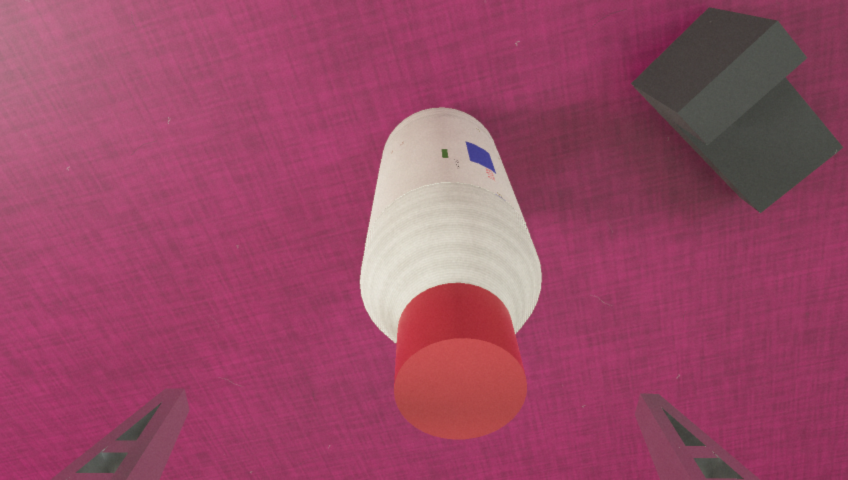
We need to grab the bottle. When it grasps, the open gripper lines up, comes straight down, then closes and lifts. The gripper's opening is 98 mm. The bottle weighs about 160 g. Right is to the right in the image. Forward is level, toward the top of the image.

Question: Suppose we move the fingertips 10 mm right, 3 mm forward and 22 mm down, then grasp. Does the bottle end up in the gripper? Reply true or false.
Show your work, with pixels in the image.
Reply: Open fingertips: [259, 324] and [649, 329]
Their height above the table: 114 mm
Way in: clear.
The fingers overlap it by 25 mm from their tips.
Width at the pads: 29 mm
Once gripped, the pads press on it about 30° from head-on.
Weight: about 160 g
Center of mass: [445, 225], 1 mm horizontally from the middle of where it's gripped
The pads can hold that.
Answer: true

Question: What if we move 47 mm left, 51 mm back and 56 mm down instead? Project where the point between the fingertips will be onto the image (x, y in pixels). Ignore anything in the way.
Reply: [280, 395]

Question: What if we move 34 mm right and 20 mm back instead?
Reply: [560, 463]

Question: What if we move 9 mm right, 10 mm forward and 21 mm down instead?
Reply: [452, 309]

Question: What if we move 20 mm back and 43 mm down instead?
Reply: [415, 350]

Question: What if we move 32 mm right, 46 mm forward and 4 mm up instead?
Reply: [599, 217]

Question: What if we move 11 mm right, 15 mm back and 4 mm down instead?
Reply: [459, 436]
